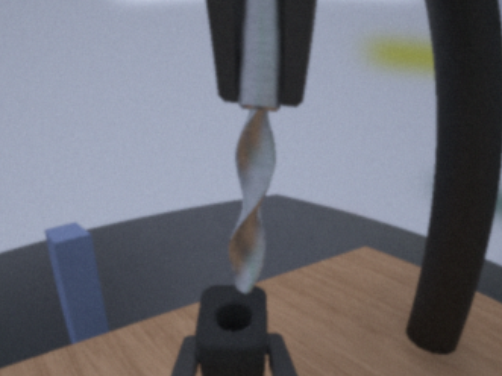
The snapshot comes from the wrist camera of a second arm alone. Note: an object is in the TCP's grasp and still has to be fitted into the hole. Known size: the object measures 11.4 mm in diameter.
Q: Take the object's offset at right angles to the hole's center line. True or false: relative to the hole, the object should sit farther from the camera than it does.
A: False

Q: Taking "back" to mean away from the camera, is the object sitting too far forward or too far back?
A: too far back

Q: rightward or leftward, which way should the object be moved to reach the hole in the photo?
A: leftward

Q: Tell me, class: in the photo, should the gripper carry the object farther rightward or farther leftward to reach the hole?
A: It should carry it farther leftward.

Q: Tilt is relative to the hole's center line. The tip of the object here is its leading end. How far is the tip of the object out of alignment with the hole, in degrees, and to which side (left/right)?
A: 8 degrees, left

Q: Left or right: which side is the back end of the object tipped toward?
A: Right

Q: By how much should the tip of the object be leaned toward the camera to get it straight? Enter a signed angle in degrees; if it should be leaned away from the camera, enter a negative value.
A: -13°
